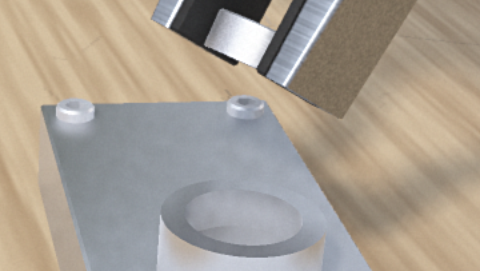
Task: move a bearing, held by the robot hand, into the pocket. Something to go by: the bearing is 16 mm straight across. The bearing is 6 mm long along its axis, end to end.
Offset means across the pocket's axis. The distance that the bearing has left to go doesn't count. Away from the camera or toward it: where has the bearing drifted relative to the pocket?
Away from it
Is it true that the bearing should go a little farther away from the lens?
No
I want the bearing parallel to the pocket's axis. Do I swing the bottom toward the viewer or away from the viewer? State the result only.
away
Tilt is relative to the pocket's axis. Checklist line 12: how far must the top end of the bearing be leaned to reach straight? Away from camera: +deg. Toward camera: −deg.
-22°
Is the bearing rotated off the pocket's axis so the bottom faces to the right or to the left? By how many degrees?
left, 19 degrees
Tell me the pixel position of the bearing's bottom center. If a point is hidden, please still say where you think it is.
(252, 66)
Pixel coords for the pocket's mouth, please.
(243, 216)
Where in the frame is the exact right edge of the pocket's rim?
(302, 222)
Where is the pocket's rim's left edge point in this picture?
(184, 210)
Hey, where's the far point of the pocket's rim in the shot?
(246, 190)
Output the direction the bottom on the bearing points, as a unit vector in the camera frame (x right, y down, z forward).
[-0.41, 0.91, 0.02]
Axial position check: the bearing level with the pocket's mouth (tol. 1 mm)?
no
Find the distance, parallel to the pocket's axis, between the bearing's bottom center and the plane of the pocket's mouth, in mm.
15 mm
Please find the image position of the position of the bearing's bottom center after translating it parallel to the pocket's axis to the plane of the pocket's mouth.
(244, 160)
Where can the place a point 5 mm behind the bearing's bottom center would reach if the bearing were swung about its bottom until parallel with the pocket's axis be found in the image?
(255, 35)
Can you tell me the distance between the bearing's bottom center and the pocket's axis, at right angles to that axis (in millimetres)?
19 mm
